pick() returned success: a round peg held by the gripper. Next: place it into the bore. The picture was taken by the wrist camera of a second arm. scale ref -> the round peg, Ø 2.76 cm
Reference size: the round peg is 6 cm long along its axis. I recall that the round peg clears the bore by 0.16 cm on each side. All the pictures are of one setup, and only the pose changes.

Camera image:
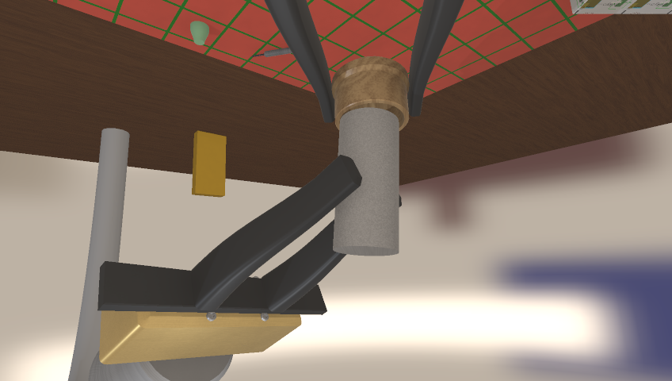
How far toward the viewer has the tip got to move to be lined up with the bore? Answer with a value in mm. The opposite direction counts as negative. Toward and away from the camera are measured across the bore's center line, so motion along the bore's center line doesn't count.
-2.5
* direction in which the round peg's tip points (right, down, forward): [0.05, -0.95, 0.31]

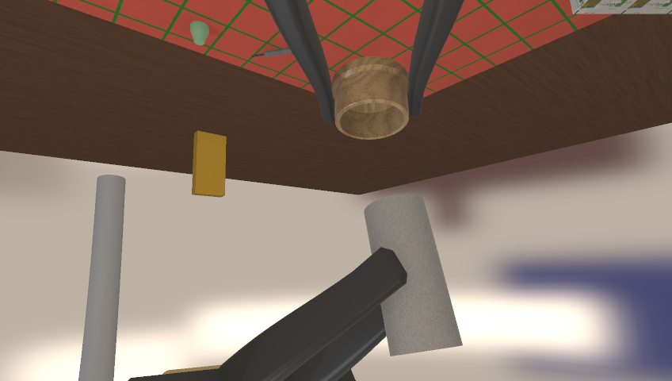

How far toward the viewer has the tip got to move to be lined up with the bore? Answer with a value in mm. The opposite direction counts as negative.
8.0
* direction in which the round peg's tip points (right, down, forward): [-0.13, -0.89, 0.43]

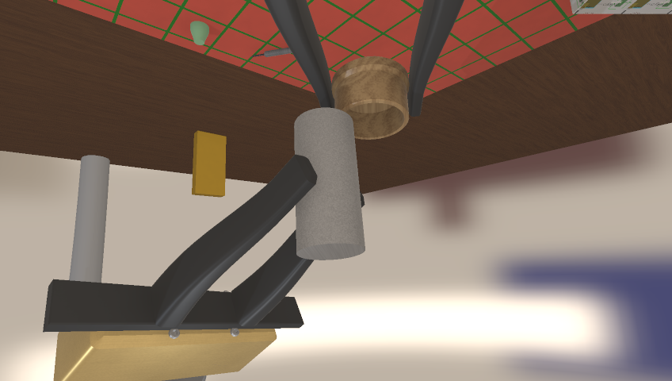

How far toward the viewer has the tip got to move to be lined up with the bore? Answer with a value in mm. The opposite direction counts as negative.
-3.8
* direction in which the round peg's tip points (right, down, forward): [-0.06, -0.92, 0.40]

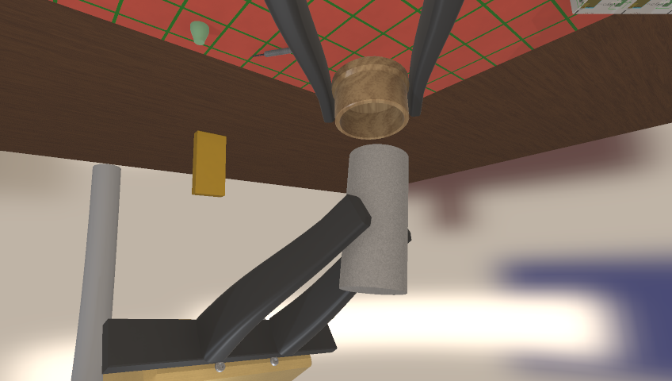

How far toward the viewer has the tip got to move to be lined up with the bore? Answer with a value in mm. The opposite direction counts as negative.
3.2
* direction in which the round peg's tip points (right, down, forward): [0.08, -0.93, 0.36]

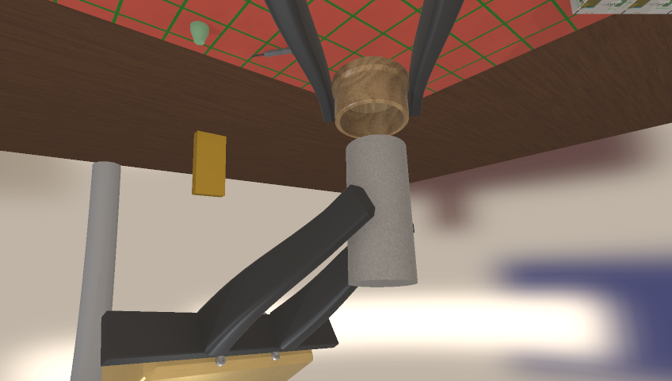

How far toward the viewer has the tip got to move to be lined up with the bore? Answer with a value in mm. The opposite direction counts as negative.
-0.8
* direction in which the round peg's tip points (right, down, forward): [-0.01, -0.93, 0.36]

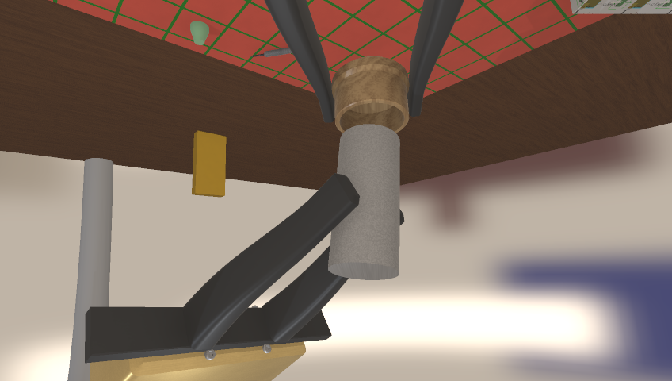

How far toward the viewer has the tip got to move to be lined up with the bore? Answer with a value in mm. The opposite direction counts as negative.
-1.9
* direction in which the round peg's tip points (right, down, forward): [0.08, -0.89, 0.44]
